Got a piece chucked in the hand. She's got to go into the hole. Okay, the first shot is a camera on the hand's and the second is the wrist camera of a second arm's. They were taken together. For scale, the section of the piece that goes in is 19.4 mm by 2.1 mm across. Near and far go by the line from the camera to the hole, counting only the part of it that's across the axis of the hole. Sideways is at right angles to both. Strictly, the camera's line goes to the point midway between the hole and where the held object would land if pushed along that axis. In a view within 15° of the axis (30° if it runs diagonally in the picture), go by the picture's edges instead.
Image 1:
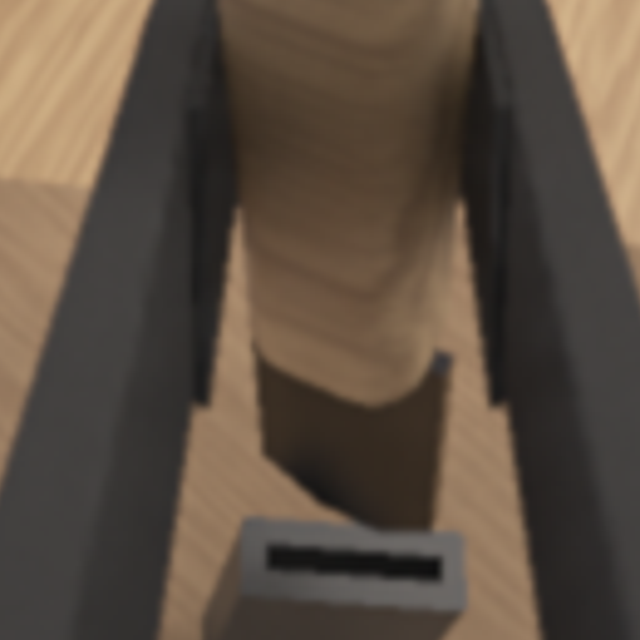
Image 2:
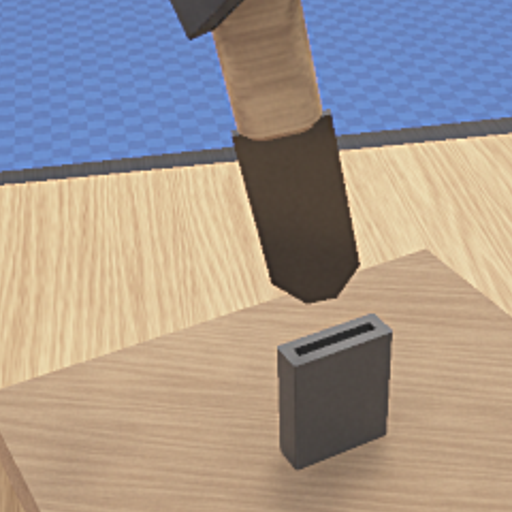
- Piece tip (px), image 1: (349, 514)
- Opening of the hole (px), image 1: (354, 563)
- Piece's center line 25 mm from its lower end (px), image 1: (349, 416)
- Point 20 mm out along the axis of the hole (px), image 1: (394, 495)
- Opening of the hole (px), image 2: (335, 338)
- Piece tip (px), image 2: (321, 299)
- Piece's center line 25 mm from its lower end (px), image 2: (300, 206)
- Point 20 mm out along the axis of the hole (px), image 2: (336, 263)
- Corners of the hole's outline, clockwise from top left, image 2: (292, 349), (369, 322), (376, 328), (299, 356)
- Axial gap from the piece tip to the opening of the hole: 11 mm
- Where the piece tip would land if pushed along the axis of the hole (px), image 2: (321, 339)
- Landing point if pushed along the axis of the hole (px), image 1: (329, 550)
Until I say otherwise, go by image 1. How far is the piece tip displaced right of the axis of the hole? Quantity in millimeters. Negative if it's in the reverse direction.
-3
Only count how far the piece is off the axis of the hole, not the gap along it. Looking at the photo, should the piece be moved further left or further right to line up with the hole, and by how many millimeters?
Further right, 3 mm
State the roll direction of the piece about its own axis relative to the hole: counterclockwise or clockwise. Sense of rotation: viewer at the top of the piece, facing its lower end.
Clockwise
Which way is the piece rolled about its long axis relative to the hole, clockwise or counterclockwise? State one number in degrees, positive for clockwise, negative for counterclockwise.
+25
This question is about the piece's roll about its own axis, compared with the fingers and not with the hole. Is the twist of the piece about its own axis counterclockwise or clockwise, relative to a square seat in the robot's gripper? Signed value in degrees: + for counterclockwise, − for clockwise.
-25
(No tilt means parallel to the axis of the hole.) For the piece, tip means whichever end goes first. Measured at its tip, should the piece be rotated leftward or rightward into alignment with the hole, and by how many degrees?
Leftward, 10°
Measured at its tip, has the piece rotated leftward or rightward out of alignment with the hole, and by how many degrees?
Rightward, 10°
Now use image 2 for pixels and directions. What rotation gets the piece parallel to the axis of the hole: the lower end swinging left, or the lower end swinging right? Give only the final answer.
Left
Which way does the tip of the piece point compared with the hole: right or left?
Right
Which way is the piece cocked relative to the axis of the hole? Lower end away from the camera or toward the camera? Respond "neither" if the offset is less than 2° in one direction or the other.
Away
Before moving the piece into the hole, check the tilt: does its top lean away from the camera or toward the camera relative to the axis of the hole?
Toward
